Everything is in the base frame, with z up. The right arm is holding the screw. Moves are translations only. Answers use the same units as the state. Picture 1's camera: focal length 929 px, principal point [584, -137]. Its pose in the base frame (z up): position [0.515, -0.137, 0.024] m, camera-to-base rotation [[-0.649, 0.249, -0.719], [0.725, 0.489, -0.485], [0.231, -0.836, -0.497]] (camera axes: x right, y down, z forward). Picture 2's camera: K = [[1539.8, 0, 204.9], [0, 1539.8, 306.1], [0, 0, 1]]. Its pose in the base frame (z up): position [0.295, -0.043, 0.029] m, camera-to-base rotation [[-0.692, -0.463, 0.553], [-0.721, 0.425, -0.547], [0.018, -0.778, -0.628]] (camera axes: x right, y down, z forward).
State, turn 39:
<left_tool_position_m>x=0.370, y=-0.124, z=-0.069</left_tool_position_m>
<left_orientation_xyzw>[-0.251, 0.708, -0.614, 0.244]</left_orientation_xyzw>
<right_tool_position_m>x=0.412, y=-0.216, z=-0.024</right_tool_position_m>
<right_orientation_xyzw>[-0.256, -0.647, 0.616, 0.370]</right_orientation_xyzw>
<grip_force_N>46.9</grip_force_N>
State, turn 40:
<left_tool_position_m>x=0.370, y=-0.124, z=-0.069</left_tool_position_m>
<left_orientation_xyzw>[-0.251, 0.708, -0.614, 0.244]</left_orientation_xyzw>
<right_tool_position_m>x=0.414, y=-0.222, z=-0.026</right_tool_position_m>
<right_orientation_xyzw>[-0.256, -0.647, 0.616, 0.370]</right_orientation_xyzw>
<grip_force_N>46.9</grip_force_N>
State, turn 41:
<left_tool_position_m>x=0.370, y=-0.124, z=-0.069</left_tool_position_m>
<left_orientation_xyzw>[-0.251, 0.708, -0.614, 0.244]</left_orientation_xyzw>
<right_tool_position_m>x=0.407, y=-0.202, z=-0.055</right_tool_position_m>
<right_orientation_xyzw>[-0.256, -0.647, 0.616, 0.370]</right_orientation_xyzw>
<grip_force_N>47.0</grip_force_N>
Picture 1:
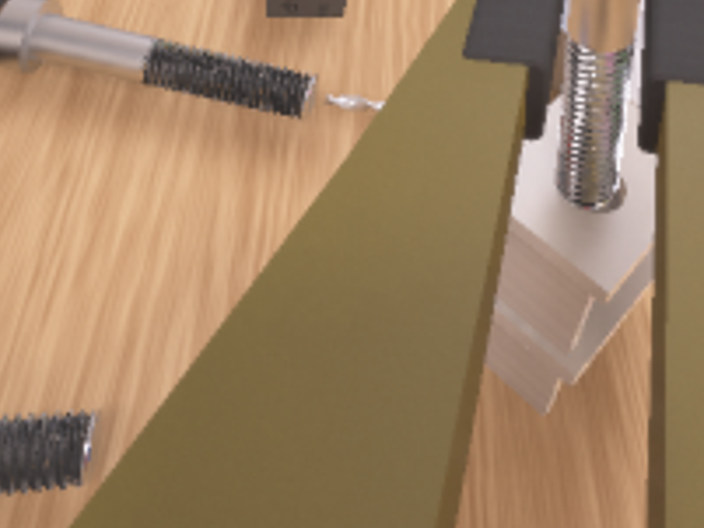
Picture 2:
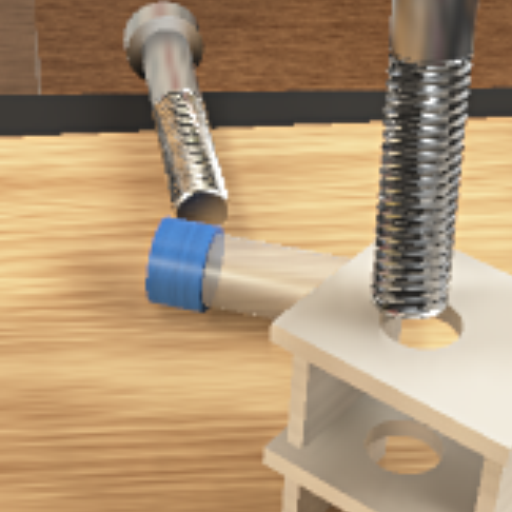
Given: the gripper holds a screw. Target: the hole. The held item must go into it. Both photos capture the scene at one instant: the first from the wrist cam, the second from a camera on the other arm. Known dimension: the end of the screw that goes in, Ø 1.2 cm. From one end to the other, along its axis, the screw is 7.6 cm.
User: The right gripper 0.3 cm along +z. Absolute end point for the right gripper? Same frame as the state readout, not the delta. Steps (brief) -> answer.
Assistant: Now at x=0.407, y=-0.202, z=-0.055
Move by x=0.000, y=0.000, z=0.003
x: 0.407 + 0.000 = 0.407
y: -0.202 + 0.000 = -0.202
z: -0.055 + 0.003 = -0.052
Answer: x=0.407, y=-0.202, z=-0.052
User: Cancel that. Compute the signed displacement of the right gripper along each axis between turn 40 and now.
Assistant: x=-0.007, y=0.020, z=-0.029
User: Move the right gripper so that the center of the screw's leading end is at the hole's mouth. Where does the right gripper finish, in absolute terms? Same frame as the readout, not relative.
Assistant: x=0.404, y=-0.202, z=-0.057
